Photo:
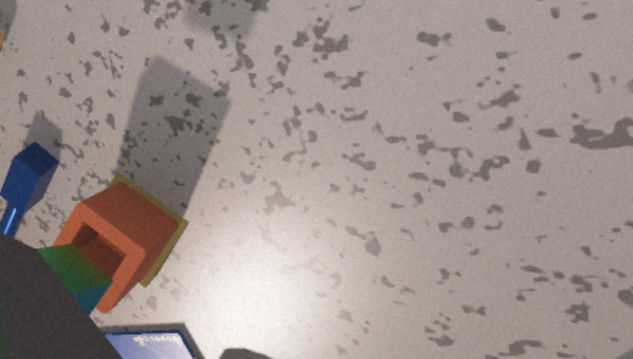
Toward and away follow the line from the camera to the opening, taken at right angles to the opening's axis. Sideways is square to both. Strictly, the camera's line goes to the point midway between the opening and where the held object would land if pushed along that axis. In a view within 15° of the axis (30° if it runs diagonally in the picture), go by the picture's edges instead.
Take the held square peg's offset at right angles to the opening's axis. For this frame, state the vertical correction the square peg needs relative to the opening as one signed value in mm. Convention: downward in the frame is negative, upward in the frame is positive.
+2.6 mm
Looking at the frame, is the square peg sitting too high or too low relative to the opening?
Too low
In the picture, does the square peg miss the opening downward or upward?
It misses downward in the picture.
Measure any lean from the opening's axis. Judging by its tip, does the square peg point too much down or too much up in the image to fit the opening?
down
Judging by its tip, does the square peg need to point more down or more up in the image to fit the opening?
up
